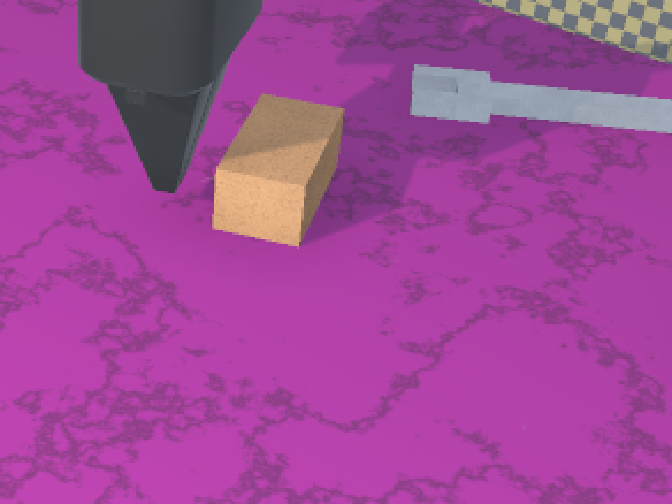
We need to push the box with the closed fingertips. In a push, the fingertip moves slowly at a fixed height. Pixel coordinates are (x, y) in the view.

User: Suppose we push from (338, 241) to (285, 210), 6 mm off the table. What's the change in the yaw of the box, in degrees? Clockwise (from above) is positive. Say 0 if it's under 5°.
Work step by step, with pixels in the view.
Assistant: In the view, it goes mostly left.
The center of mass is at (279, 167). Projected to the push's height, it's at (278, 184).
The push's line passes below the center of mass.
Pushing left, below the center of mass, turns it clockwise.
Answer: 14
